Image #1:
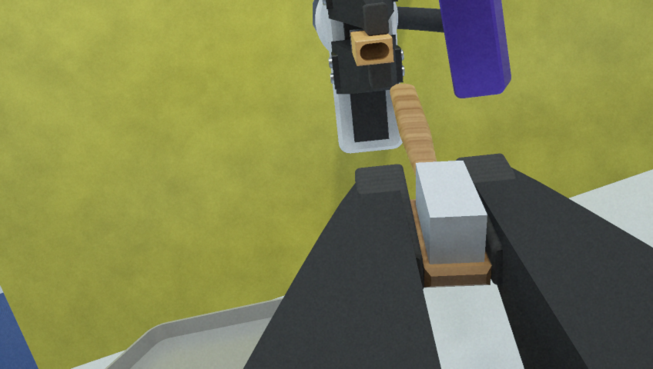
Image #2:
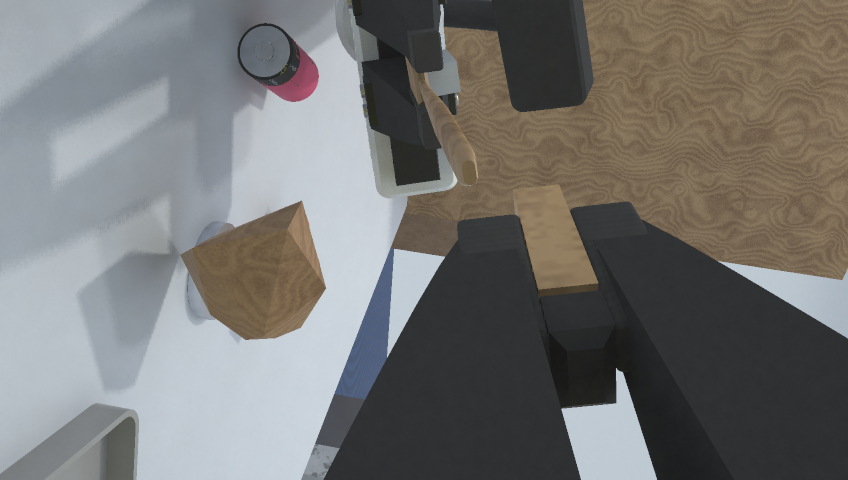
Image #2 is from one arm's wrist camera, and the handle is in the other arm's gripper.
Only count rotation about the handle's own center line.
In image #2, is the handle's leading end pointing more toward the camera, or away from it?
toward
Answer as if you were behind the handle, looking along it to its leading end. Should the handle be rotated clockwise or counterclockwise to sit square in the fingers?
counterclockwise
